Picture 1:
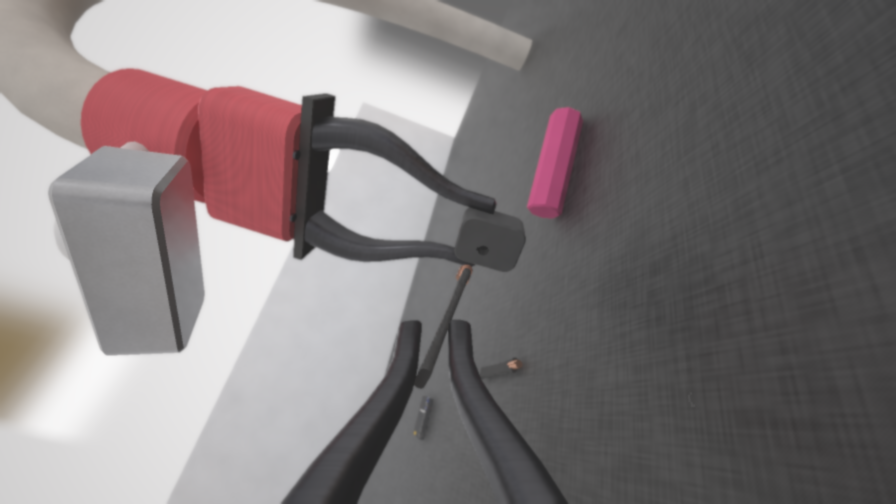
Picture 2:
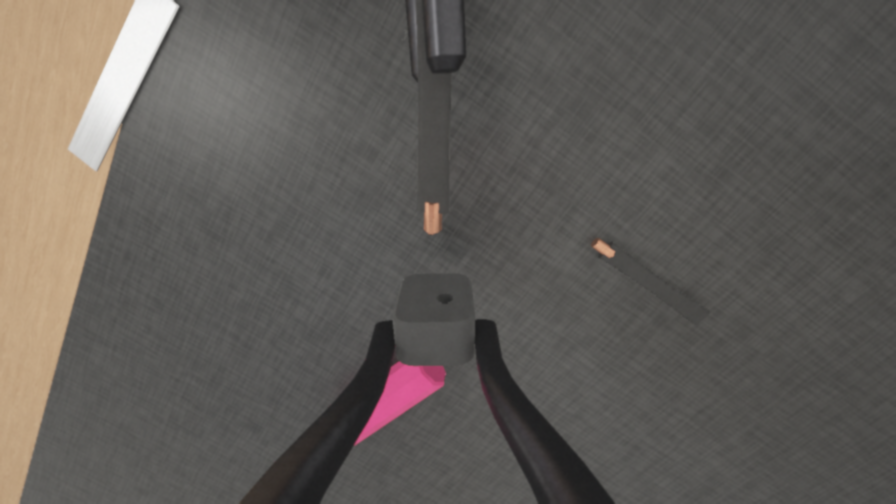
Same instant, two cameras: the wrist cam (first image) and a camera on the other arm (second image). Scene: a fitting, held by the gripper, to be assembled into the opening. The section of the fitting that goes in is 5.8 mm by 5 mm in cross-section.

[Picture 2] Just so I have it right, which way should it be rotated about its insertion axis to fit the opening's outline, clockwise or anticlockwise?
Anticlockwise
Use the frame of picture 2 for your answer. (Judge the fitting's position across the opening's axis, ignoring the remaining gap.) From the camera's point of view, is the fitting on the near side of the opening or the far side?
The near side.
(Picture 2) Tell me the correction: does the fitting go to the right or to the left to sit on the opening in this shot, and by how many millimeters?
To the right, 3 millimeters
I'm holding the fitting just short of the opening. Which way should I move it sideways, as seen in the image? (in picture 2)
Right.
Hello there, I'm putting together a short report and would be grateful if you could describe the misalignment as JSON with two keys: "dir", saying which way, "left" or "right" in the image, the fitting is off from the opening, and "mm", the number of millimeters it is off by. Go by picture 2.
{"dir": "left", "mm": 3}
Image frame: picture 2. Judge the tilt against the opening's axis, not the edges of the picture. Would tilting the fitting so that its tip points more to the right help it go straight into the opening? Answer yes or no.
yes
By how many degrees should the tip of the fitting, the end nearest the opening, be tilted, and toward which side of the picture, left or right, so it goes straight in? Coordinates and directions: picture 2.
3° to the right
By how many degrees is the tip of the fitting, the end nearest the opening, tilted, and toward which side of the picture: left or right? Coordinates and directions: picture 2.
3° to the left
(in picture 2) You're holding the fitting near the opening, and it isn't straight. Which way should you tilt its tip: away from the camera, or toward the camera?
toward
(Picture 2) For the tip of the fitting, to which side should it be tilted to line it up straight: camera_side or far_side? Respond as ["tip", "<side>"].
["tip", "camera_side"]
